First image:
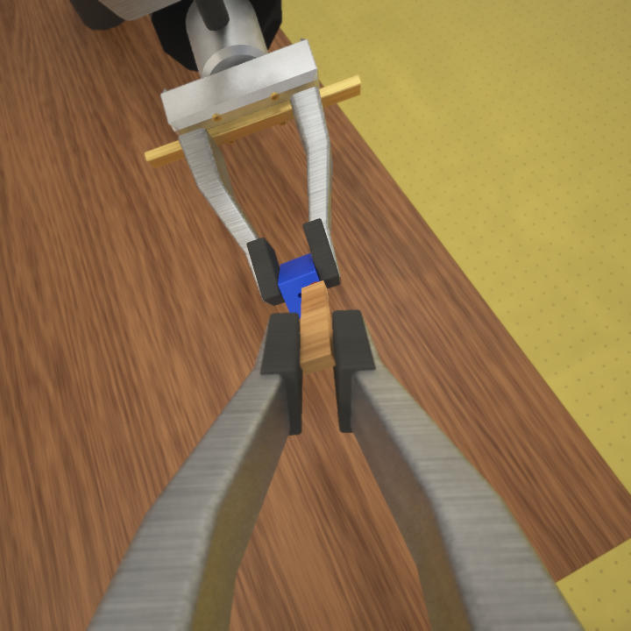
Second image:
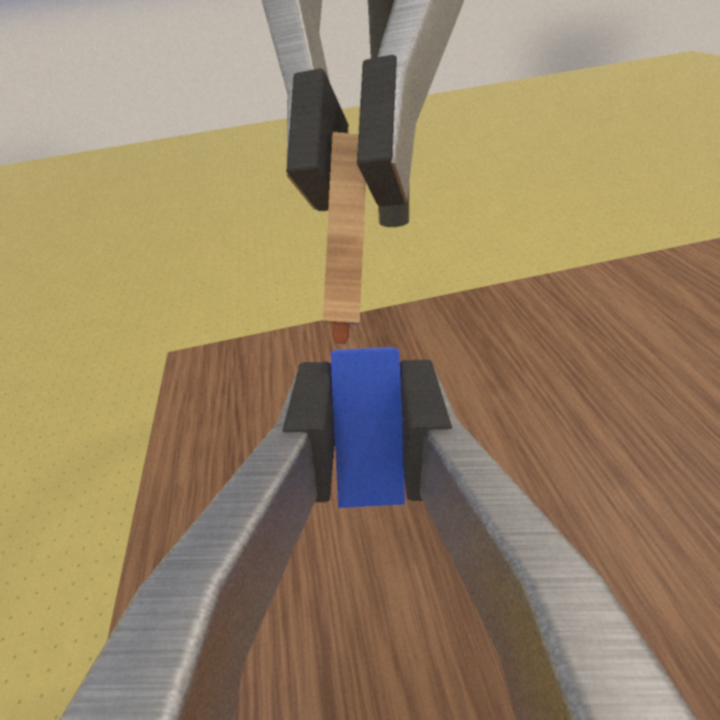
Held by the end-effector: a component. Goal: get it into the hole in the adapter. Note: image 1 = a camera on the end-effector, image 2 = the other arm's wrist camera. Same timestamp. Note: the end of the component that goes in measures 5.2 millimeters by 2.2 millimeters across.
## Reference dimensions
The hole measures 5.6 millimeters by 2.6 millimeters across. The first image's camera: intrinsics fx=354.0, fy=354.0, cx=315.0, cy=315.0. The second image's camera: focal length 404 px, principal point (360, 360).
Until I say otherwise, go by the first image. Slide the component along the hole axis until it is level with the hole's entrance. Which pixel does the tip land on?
(313, 282)

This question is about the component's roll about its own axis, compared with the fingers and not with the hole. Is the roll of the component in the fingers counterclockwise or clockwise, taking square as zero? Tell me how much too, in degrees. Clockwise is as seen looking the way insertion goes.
19 deg counterclockwise

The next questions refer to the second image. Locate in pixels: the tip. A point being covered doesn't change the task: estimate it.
(340, 343)

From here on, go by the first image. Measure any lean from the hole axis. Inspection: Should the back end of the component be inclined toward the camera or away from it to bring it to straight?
The back end should be inclined 8° toward the camera.

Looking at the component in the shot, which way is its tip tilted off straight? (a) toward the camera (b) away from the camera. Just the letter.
a

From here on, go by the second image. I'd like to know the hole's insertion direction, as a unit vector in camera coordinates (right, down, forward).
[0.04, 1.00, 0.05]

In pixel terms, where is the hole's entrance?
(363, 349)

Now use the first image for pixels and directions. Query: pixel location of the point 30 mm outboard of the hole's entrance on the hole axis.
(305, 315)

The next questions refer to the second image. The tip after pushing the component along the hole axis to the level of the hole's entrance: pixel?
(340, 350)

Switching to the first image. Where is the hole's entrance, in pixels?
(303, 294)

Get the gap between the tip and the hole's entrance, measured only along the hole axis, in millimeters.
2.2

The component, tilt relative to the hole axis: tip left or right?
Right

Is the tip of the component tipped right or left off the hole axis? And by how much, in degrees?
4 deg right

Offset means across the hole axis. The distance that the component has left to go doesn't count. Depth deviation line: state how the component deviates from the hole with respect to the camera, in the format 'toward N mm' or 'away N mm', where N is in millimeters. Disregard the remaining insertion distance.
toward 5.3 mm

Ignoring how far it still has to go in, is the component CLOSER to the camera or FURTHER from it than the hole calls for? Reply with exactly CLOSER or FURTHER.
CLOSER

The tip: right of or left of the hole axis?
Right

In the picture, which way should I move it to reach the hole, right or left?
left

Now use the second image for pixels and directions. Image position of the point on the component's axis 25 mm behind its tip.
(344, 263)

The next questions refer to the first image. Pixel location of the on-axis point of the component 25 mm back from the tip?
(315, 307)

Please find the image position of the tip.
(314, 283)

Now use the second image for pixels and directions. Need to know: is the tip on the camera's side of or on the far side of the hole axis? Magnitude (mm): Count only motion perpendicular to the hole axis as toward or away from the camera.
4.0 mm to the camera's side

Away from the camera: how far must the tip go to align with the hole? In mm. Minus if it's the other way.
+4.0
